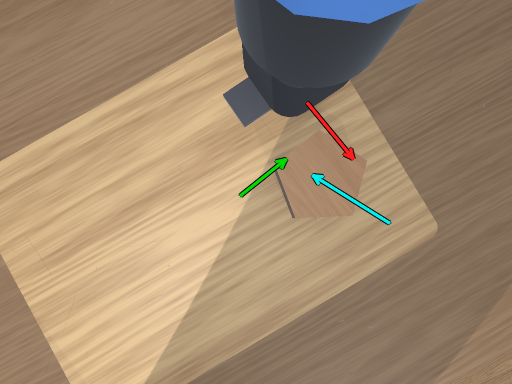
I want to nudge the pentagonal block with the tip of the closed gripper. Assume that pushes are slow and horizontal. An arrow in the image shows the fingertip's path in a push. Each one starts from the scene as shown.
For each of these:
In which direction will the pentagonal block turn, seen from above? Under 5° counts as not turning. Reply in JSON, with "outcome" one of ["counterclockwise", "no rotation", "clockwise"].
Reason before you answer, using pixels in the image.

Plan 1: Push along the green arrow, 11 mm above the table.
Center of mass: (319, 179)
Path: (241, 195) to (285, 159)
Looking along the push, its line passes 27 mm left of the center of mass.
Pushing on the left turns it clockwise.
Answer: {"outcome": "clockwise"}

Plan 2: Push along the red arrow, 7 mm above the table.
Center of mass: (319, 179)
Path: (307, 103) to (352, 157)
Looking along the push, its line passes 32 mm left of the center of mass.
Pushing on the left turns it clockwise.
Answer: {"outcome": "clockwise"}
